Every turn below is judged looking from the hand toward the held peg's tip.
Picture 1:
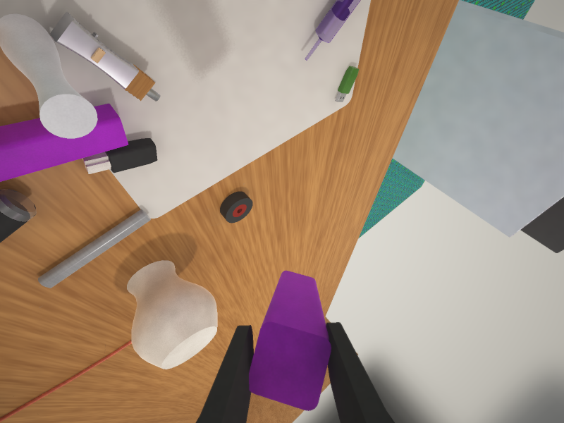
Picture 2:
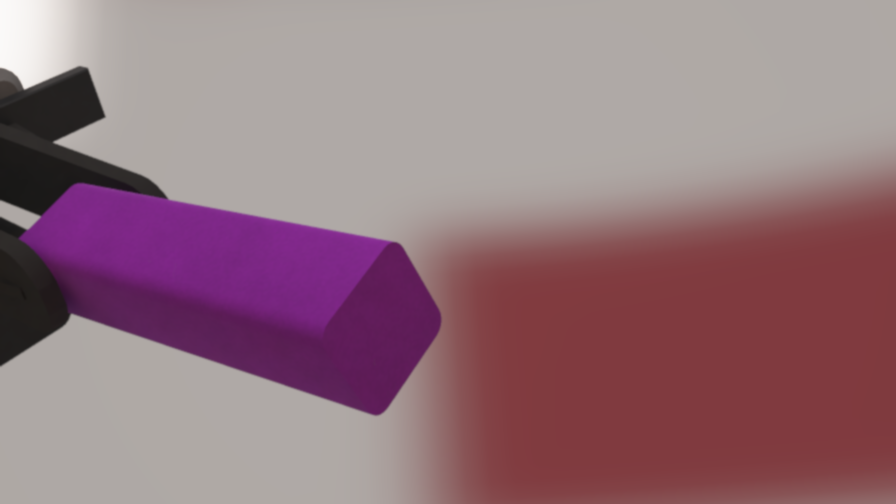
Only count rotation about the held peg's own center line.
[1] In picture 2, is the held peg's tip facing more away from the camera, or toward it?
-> toward
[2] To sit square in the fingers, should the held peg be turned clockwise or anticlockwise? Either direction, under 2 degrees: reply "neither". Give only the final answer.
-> anticlockwise
